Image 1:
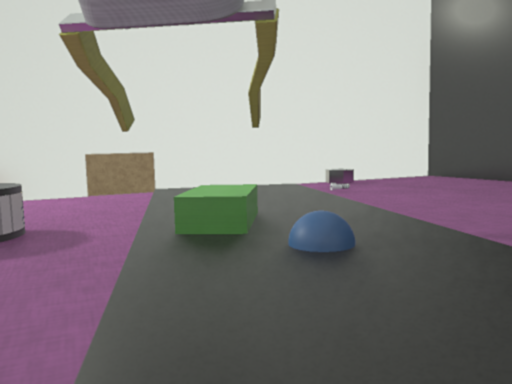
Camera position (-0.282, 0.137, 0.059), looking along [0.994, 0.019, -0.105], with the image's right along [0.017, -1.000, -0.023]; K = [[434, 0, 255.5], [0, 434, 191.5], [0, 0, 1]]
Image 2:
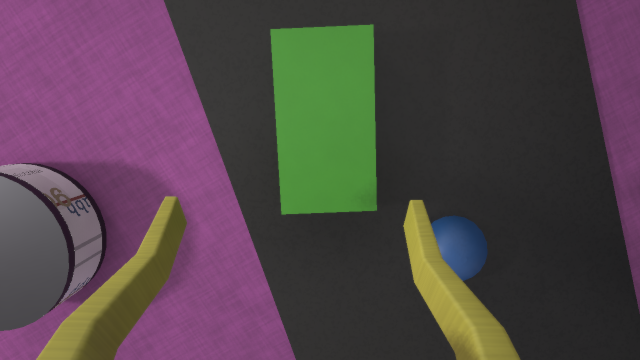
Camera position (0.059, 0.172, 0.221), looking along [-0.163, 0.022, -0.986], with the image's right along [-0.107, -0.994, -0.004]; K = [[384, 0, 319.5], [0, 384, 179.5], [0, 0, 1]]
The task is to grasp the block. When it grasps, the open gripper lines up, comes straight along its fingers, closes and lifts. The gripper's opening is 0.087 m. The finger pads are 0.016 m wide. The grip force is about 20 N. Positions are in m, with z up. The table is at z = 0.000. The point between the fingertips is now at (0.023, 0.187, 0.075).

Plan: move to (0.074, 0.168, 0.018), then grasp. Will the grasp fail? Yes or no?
No

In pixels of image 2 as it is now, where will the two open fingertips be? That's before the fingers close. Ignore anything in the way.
(243, 83) and (412, 85)

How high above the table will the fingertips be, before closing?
0.018 m
